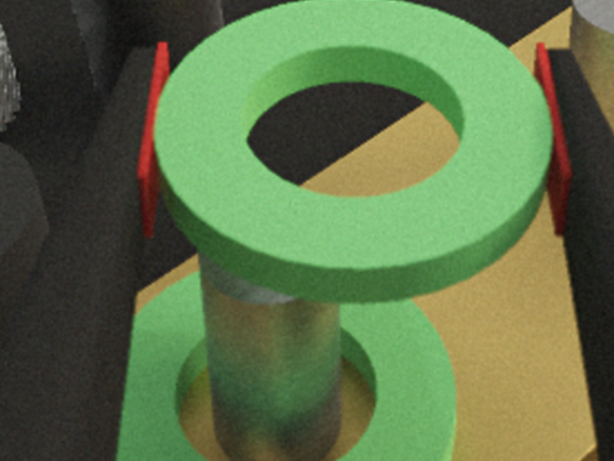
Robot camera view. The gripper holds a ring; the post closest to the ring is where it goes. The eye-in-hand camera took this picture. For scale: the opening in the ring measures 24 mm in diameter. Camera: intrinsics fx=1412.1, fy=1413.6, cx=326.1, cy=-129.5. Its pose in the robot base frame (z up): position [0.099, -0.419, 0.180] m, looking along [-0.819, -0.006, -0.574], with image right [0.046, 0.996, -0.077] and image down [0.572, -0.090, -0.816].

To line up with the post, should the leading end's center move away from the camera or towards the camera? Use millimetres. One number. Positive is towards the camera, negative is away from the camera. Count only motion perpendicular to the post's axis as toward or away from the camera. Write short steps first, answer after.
Leading end at [352, 153], post at [268, 248]
Gap along the axis ≈ 8.5 mm
Pushed straight on, it lands at [353, 209]
Its miss has a component of 35.8 px away from the camera
Scale that way ≈ 6.72 px/mm
Offset = 35.8 / 6.72 = 5.3 mm
=> 5.3
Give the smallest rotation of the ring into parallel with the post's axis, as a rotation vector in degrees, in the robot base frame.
[1, 0, 0]
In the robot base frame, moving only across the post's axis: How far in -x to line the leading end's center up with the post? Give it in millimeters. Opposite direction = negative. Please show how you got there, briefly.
Move right ≈ -9.6 mm, along [0.01, 1.00, -0.06]
Move away from the camera ≈ -5.3 mm, along [-1.00, 0.01, -0.05]
x: -9.6 × 0.01 + -5.3 × -1.0 = 5.2 mm
=> -5.2
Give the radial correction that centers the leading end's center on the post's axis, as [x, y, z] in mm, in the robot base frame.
[5.2, -9.6, 0.9]
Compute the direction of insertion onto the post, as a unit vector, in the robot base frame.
[0.05, -0.06, -1.00]
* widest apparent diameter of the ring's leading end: 390 px
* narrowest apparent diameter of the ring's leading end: 273 px
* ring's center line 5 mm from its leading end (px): [352, 118]
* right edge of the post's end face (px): [338, 245]
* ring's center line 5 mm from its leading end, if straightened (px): [352, 118]
